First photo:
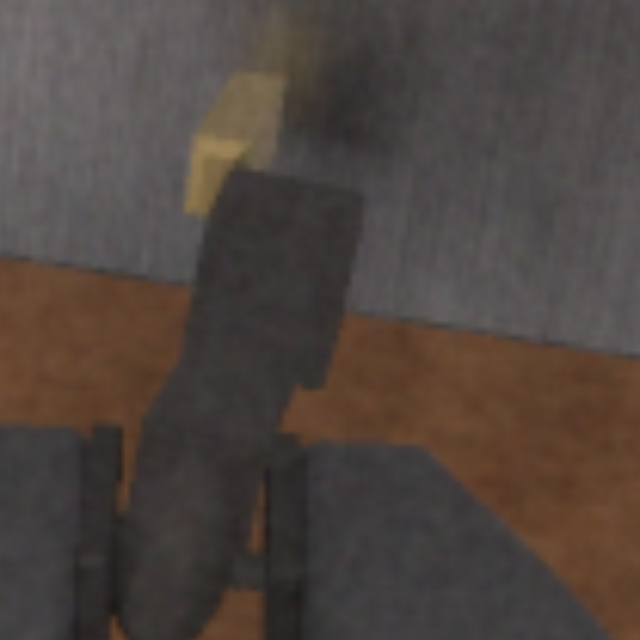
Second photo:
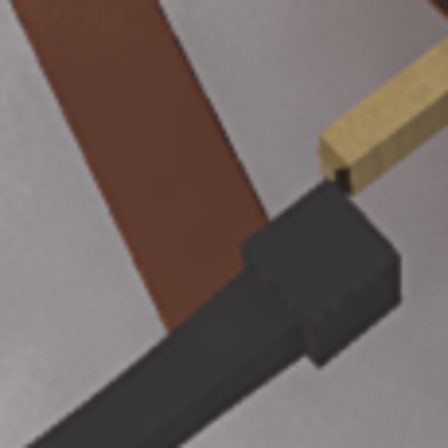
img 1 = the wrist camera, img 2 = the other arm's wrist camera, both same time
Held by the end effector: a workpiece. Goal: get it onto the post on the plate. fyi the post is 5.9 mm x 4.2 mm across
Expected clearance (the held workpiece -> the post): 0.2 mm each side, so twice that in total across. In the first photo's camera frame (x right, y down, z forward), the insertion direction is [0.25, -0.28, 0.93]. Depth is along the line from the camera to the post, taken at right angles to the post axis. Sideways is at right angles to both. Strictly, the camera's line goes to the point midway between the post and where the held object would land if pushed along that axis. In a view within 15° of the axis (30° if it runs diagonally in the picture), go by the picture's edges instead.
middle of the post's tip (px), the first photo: x=216, y=182
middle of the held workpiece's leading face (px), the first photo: x=283, y=254
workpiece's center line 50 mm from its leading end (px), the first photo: x=179, y=537
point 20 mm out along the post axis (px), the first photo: x=175, y=258
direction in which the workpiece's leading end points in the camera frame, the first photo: [0.25, -0.30, 0.92]
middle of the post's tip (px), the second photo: x=327, y=172
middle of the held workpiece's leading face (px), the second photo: x=367, y=240
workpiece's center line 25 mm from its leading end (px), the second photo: x=147, y=413
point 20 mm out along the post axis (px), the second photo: x=148, y=308
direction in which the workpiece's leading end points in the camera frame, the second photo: [0.75, -0.62, 0.24]
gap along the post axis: 0.3 mm
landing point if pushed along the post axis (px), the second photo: x=369, y=238
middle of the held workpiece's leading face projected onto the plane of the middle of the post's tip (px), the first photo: x=283, y=253
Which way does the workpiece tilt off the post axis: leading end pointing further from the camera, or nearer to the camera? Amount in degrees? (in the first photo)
nearer, 1°
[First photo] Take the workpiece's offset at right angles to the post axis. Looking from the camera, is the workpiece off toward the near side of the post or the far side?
Far side
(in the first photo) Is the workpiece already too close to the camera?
No
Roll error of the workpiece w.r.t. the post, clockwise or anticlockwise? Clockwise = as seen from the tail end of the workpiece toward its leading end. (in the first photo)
clockwise
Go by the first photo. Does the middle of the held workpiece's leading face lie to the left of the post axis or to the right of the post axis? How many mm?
right, 6.5 mm
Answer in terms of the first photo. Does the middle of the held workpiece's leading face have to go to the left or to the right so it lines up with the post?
left
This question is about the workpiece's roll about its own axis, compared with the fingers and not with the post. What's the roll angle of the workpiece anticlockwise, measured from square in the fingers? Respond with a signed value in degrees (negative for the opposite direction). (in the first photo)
-8
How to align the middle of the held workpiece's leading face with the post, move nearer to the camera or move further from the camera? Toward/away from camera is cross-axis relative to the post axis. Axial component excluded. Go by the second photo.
nearer
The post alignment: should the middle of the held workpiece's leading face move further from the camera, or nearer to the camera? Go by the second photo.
nearer
